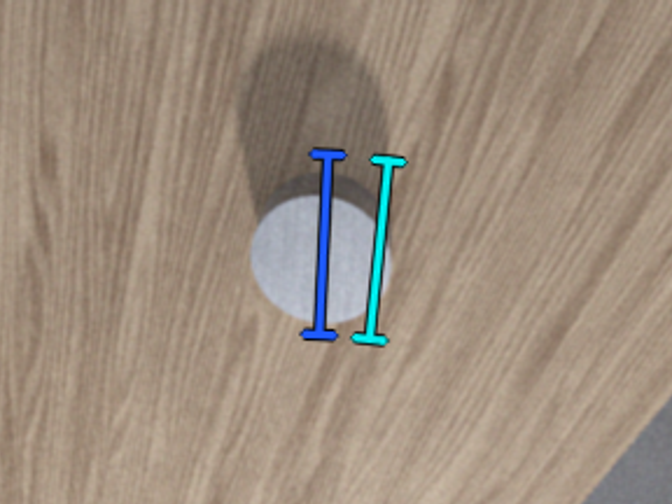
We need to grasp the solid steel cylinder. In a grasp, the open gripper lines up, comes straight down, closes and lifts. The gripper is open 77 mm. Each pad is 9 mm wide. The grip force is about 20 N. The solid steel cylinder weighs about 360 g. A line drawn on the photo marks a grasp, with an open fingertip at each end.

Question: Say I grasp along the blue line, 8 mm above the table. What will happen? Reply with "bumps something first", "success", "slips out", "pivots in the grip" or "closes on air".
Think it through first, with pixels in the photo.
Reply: Open fingertips: [319, 334] and [328, 154]
Way in: clear.
The fingers overlap it by 13 mm from their tips.
Width at the pads: 51 mm
Once gripped, the pads press on it head-on.
Weight: about 360 g
Center of mass: [323, 250], 0 mm horizontally from the middle of where it's gripped
The pads can hold that.
Answer: success
